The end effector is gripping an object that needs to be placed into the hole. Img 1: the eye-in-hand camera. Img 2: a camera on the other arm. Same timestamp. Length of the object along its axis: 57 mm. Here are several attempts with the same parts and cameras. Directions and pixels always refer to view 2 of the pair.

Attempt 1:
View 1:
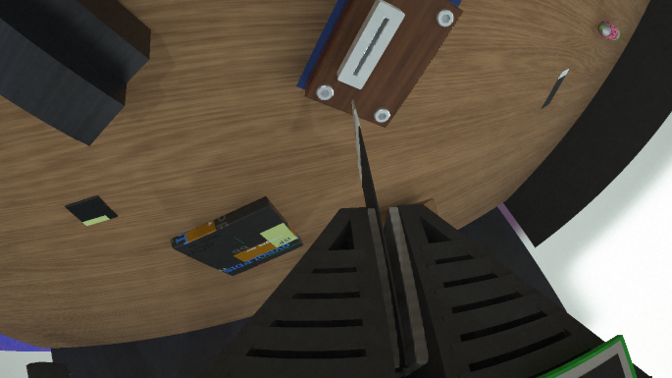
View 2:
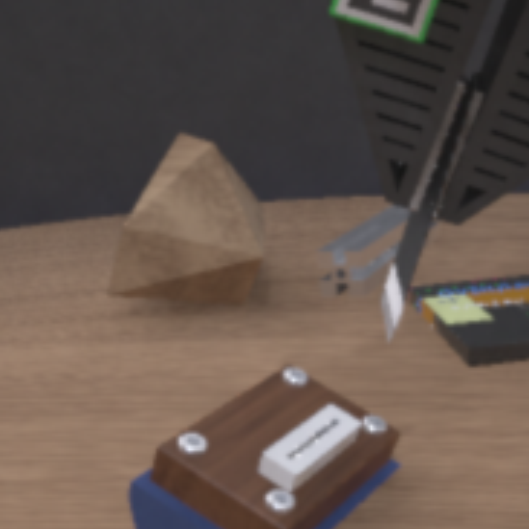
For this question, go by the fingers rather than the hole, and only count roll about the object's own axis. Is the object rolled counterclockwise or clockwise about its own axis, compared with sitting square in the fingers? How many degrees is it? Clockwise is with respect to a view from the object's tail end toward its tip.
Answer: 7 deg counterclockwise

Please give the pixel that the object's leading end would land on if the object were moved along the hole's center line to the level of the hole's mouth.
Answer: [348, 415]

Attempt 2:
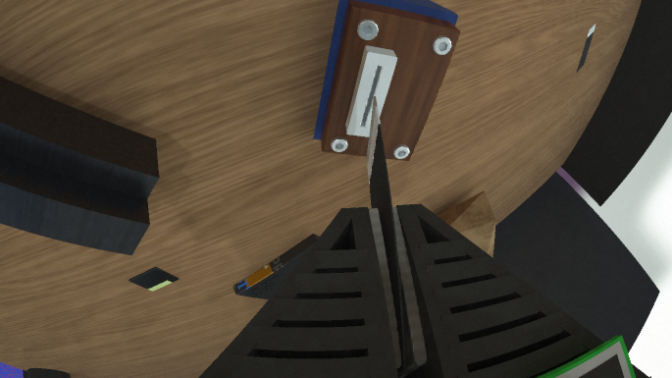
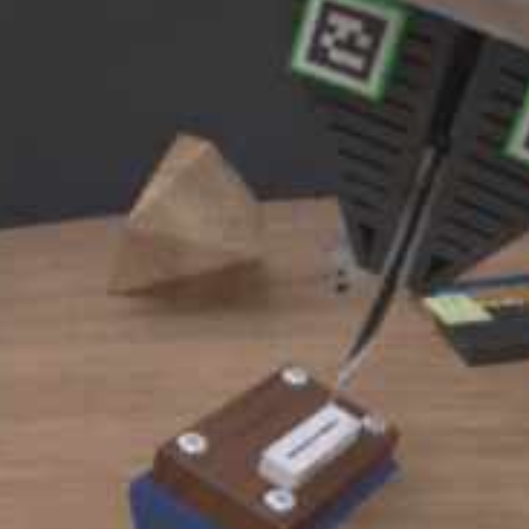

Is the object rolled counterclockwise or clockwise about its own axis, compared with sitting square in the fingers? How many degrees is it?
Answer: 0 deg

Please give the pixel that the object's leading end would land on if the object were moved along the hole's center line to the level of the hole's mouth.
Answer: [323, 443]

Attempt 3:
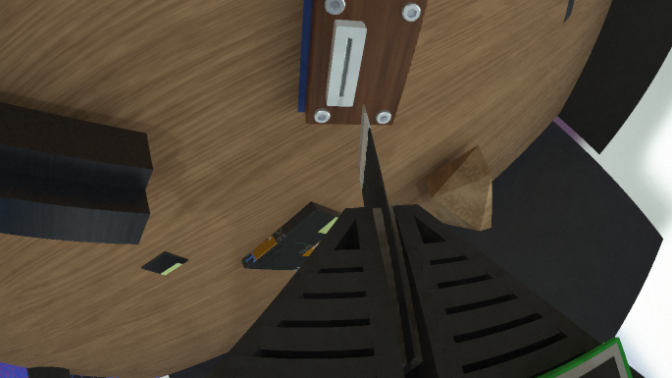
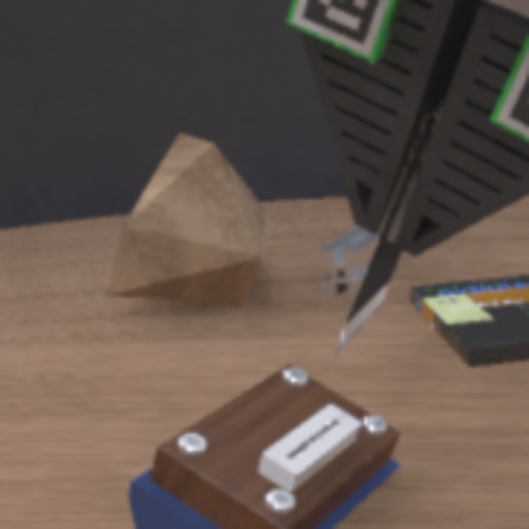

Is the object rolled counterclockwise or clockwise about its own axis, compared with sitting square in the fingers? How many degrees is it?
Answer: 0 deg

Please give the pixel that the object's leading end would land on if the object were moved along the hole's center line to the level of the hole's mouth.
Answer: [321, 424]
